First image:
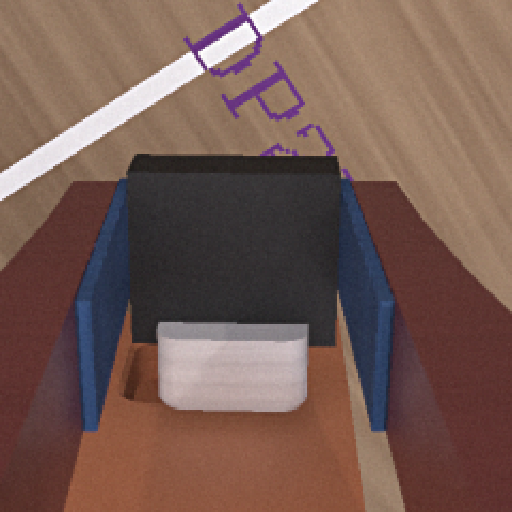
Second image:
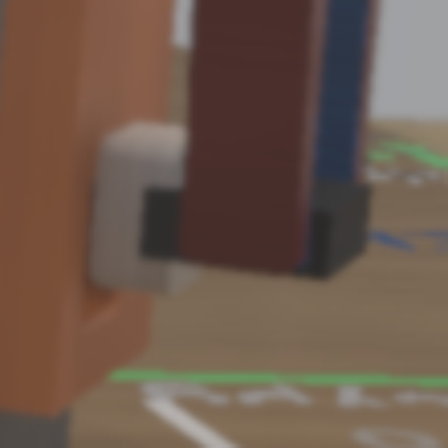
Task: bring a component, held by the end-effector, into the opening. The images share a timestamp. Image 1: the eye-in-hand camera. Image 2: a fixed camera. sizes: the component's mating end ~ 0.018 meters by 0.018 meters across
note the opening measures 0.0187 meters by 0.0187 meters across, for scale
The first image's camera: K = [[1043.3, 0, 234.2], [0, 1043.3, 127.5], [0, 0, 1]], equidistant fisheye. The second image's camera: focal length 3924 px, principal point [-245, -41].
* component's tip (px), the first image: [234, 378]
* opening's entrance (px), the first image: [199, 368]
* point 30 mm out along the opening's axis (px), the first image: [196, 150]
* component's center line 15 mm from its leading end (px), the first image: [234, 269]
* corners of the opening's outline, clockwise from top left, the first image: [137, 336], [269, 339], [269, 402], [120, 399]
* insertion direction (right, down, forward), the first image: [0.00, 0.97, 0.23]
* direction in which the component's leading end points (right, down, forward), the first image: [0.00, 0.97, 0.23]
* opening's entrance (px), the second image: [107, 241]
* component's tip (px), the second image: [111, 202]
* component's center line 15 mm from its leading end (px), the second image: [236, 218]
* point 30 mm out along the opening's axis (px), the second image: [355, 272]
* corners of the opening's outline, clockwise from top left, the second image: [93, 174], [132, 154], [120, 305], [81, 331]
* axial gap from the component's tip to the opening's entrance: 1.4 mm
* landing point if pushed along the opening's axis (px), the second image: [100, 201]
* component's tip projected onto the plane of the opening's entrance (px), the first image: [234, 387]
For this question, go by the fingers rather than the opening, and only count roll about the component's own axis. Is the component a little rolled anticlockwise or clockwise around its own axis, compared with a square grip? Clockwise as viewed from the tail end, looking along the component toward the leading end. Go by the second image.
clockwise
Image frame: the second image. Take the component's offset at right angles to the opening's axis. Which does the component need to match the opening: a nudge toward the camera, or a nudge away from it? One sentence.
It needs a nudge away from the camera.
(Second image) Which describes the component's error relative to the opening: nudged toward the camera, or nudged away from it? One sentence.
It's nudged toward the camera.
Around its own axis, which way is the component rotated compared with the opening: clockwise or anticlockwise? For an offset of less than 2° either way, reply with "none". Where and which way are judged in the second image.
none
